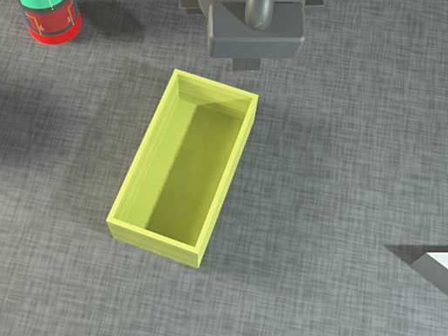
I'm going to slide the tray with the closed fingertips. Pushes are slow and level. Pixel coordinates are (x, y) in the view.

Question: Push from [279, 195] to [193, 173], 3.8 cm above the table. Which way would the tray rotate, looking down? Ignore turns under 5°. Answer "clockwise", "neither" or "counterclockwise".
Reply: clockwise

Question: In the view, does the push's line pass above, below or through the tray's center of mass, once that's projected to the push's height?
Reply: Below it

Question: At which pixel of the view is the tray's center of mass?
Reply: [186, 169]

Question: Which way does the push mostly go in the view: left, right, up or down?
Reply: left
